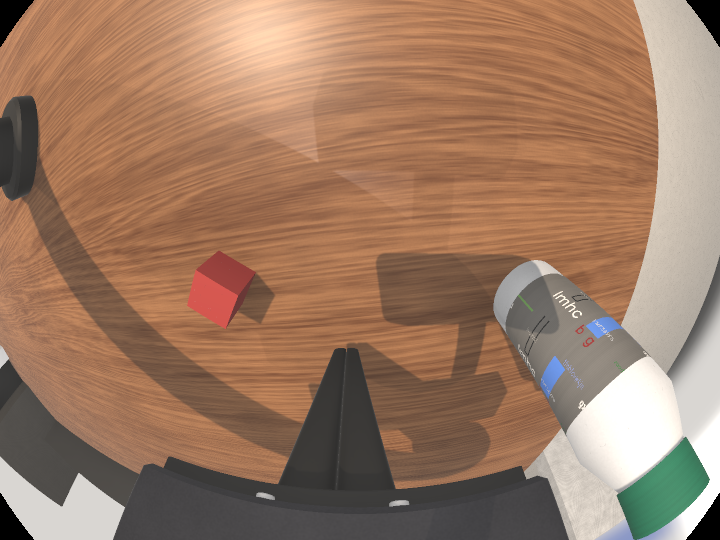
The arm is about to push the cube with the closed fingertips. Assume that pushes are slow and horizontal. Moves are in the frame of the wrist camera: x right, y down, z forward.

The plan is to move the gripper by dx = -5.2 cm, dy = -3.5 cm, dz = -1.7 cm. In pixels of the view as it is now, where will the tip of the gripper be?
(223, 275)

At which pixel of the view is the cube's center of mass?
(221, 288)

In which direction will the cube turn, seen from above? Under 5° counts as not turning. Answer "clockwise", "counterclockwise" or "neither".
counterclockwise

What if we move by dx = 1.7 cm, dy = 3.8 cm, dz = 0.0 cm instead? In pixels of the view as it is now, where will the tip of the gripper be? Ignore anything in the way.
(380, 418)
